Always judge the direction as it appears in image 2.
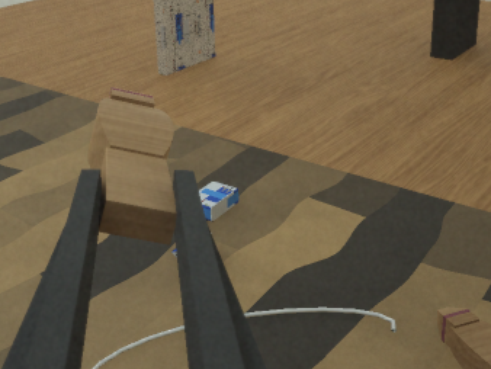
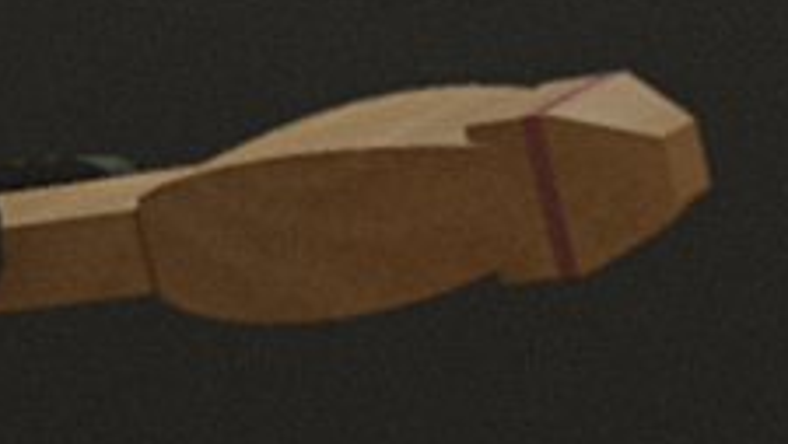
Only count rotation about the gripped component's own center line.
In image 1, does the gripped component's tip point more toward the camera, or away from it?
away

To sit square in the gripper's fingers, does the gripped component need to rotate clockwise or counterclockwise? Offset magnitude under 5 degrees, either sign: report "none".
clockwise

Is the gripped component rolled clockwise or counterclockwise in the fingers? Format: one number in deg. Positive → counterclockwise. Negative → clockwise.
+13

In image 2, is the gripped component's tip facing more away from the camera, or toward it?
toward
